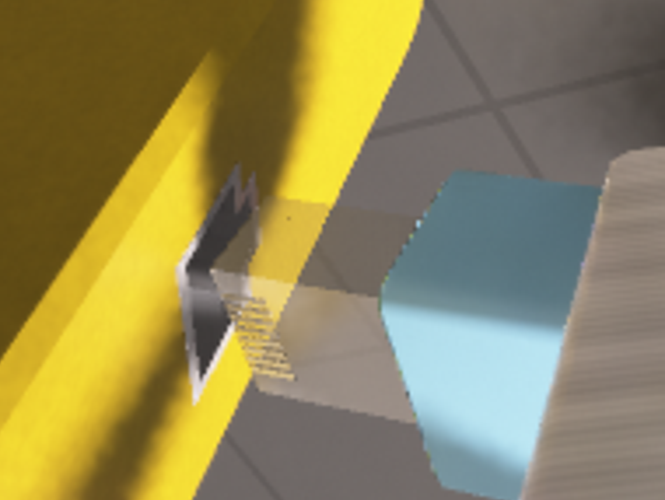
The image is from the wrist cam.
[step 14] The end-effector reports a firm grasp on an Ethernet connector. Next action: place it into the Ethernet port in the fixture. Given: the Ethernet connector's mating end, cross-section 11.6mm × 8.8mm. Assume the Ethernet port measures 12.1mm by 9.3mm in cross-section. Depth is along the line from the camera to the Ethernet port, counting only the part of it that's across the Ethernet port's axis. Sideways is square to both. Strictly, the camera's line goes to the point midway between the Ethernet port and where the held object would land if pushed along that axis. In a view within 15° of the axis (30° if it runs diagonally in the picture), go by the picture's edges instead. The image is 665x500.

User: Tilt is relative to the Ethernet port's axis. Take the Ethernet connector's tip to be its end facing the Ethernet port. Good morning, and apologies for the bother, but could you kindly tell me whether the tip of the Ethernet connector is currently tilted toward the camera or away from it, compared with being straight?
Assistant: Away
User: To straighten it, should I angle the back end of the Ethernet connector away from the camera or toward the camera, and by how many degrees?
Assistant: Away from the camera, 18 degrees
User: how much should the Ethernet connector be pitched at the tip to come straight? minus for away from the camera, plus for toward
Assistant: +18°
